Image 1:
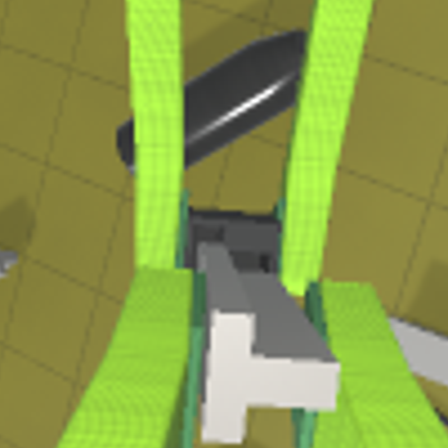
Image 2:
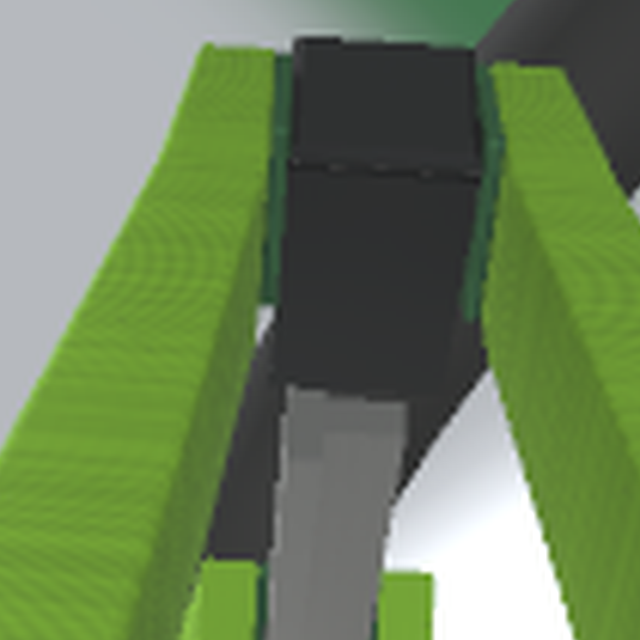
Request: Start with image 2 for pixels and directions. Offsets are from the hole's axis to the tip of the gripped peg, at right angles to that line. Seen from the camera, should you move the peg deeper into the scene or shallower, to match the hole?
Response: Shallower
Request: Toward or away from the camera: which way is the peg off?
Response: Away from the camera
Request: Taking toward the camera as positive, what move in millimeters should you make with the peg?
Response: 1.6 mm
